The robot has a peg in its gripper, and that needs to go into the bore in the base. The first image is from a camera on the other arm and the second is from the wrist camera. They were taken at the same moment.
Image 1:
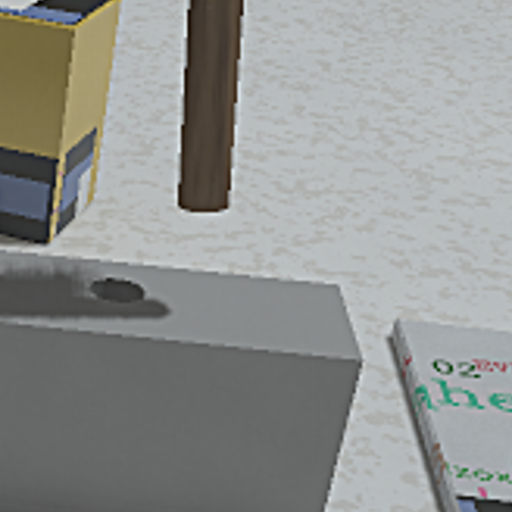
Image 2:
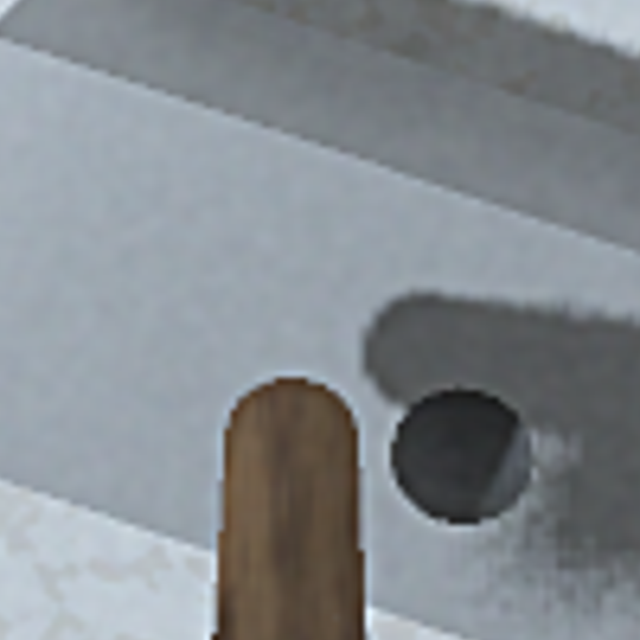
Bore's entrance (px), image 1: [117, 290]
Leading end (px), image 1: [203, 204]
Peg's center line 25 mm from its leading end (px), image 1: [214, 28]
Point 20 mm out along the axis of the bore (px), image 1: [136, 164]
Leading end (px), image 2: [291, 439]
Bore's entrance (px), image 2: [461, 457]
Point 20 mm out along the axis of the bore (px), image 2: [447, 571]
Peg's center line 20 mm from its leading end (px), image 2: [289, 596]
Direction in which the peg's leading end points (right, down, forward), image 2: [0.04, -0.28, 0.96]
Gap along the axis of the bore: 16 mm
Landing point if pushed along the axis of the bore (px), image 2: [315, 358]
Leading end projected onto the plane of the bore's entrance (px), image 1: [185, 305]

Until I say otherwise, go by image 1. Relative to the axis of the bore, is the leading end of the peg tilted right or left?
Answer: Right

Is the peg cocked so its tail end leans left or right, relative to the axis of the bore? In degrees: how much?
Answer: Left, 6°

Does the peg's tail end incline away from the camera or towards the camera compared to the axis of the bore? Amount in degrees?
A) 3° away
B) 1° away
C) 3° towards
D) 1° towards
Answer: A

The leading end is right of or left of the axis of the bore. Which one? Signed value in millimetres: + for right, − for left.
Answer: 10

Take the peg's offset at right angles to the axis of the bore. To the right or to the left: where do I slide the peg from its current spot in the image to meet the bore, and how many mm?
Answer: To the left, 10 mm

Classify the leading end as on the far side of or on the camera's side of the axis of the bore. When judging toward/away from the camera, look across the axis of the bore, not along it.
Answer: Camera's side

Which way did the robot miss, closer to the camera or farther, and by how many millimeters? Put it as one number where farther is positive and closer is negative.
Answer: -2 mm

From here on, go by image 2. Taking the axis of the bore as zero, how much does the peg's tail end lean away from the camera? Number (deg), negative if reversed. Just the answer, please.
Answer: 4

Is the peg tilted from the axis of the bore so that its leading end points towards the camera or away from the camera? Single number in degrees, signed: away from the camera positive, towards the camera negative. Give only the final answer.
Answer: -4
